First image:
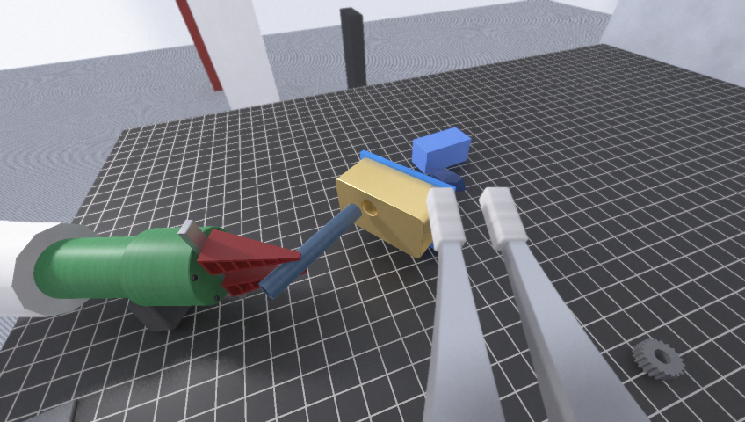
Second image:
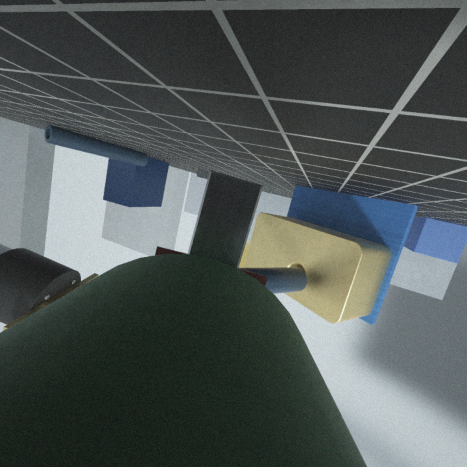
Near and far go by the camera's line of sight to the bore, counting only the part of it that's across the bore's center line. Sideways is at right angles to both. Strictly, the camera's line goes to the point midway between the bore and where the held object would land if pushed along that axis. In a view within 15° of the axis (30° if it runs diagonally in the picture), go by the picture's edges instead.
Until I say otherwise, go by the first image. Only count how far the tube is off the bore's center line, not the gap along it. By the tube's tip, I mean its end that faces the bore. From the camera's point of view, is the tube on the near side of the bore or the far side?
The far side.
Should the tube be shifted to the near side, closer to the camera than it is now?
Yes
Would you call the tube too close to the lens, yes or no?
No
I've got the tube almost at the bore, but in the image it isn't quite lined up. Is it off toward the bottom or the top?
top
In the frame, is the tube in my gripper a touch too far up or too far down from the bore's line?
up
